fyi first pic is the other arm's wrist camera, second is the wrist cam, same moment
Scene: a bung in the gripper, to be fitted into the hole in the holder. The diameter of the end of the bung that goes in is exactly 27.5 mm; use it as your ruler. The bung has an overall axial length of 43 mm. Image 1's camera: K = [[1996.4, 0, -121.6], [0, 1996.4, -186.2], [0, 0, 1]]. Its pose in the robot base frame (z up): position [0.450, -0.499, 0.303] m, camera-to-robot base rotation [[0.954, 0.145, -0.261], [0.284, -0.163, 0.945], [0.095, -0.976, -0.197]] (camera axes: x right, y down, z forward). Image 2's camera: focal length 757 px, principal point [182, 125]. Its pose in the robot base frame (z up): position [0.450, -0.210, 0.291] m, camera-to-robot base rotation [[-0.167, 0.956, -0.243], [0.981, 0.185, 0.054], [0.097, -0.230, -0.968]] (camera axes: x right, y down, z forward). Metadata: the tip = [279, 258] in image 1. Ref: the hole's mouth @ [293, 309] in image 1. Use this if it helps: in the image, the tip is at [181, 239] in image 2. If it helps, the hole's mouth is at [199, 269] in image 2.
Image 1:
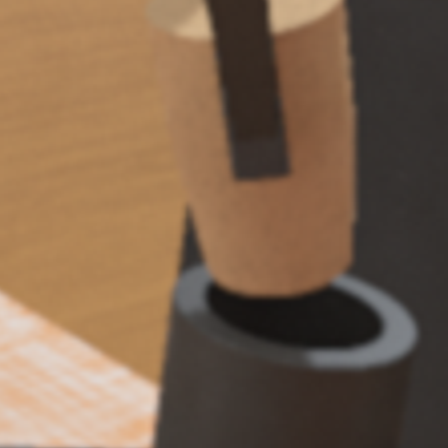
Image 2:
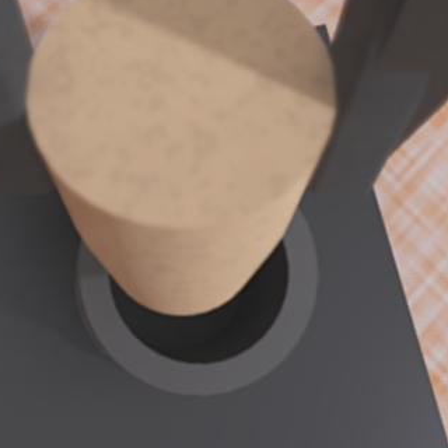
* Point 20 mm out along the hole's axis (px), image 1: [311, 189]

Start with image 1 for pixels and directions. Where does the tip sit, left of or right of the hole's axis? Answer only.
Left

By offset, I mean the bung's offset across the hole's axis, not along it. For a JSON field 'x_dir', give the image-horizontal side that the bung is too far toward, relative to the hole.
left

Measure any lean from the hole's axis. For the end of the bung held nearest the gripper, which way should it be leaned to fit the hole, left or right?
right
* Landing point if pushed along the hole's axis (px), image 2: [175, 244]
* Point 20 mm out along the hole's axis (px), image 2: [218, 262]
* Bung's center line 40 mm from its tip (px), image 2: [181, 99]

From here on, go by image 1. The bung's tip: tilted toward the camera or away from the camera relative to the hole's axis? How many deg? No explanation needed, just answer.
Away, 7.6°

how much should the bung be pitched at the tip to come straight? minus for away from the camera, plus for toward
+7.6°
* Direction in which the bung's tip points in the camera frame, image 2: [0.00, 0.47, 0.88]
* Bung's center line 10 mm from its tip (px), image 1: [270, 200]
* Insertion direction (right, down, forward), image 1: [-0.09, 0.98, 0.20]
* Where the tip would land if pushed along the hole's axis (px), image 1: [270, 316]

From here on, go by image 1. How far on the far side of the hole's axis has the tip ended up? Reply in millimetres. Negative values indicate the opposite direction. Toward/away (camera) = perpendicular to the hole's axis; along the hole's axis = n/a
-4.3

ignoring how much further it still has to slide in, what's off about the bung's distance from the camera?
it's too close

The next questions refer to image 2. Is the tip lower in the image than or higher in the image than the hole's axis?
Higher

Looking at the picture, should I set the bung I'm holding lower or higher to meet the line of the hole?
lower
